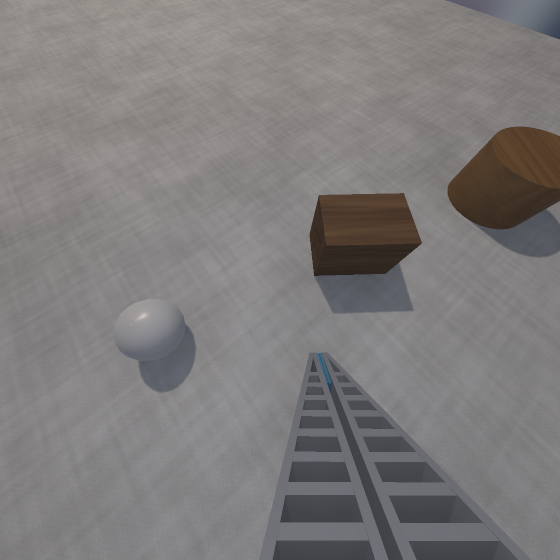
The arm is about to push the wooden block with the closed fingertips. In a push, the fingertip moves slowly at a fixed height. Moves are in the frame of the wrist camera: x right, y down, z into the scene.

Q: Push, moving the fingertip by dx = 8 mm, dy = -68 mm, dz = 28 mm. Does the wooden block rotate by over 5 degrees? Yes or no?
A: Yes
